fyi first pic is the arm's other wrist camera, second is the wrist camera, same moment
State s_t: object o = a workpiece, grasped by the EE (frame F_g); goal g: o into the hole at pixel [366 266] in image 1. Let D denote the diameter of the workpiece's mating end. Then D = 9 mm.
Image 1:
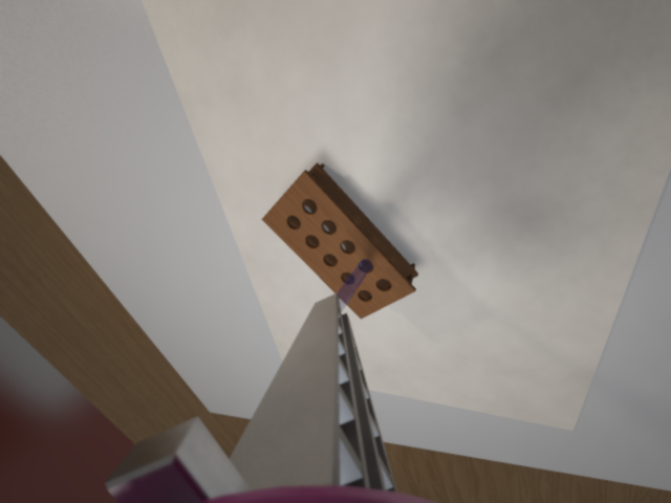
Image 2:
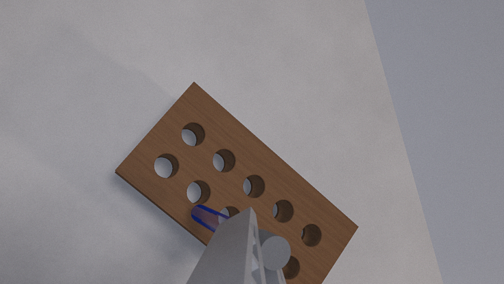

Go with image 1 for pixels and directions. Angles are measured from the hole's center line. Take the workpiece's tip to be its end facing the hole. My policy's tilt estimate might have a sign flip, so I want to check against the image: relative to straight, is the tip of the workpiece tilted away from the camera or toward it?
The tip is tilted away from the camera.
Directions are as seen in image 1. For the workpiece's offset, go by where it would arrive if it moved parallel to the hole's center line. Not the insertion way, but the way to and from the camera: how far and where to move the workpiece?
10.6 mm farther from the camera
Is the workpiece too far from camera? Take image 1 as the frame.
No
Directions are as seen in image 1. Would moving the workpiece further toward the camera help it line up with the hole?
No
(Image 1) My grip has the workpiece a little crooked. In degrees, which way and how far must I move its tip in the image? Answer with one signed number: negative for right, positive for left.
5°
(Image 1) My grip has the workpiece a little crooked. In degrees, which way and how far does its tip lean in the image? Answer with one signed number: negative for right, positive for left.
-5°
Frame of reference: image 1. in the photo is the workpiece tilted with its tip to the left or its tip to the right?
right
